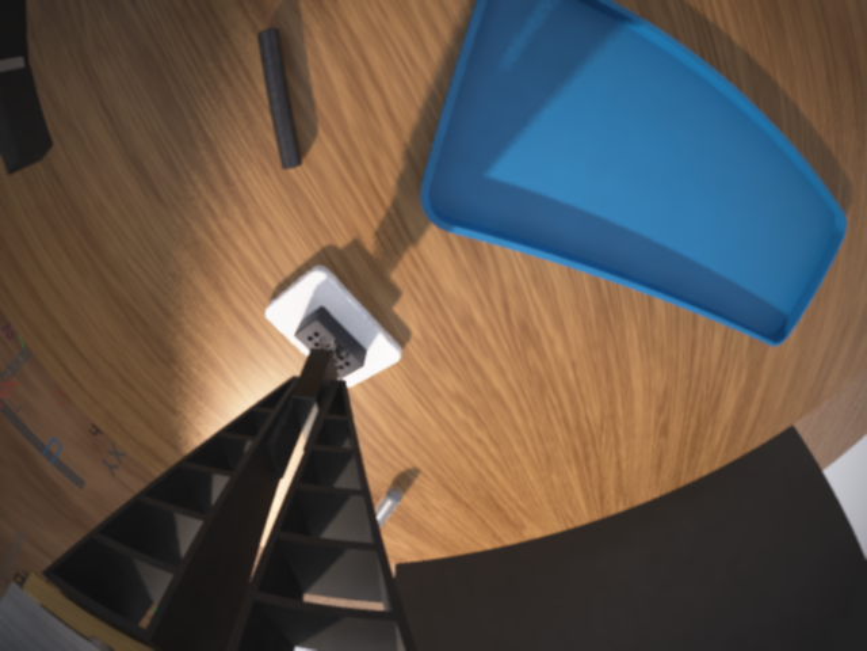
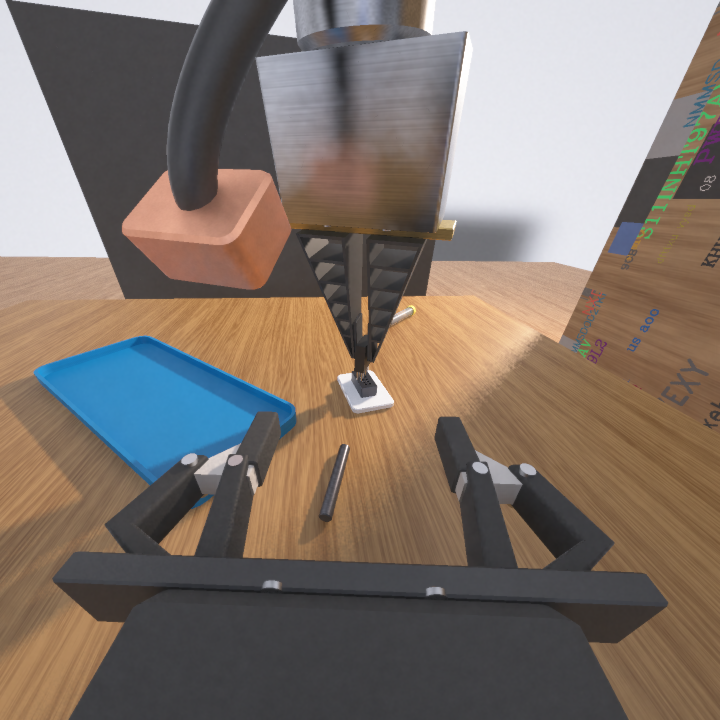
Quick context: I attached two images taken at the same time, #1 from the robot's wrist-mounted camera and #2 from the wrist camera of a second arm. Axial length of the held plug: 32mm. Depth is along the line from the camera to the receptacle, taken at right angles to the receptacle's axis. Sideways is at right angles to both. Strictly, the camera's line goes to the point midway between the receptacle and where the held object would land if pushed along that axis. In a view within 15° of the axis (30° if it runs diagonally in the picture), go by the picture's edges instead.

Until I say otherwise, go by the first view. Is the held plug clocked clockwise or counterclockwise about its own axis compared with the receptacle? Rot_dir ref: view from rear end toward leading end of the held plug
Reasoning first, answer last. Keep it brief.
Across its leading end, its midline runs from (324, 356) to (337, 357)
Matched to the receptacle, that would run from (326, 359) to (335, 354)
So it's rolled about 38° clockwise
Answer: clockwise
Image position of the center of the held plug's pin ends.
(331, 356)
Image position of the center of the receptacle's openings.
(328, 351)
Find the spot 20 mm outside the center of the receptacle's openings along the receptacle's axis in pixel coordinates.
(316, 388)
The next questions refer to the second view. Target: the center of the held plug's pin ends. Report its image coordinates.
(362, 374)
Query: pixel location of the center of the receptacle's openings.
(364, 378)
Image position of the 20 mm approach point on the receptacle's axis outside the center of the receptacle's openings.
(365, 357)
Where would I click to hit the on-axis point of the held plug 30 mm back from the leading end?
(365, 342)
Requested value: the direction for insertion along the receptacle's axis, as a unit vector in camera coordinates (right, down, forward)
[-0.04, 0.86, 0.52]
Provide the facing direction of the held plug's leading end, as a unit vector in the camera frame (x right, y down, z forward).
[-0.05, 0.85, 0.52]
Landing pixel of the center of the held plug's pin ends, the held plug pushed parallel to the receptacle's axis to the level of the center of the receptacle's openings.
(362, 377)
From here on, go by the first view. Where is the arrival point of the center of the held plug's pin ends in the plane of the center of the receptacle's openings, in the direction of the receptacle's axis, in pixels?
(332, 351)
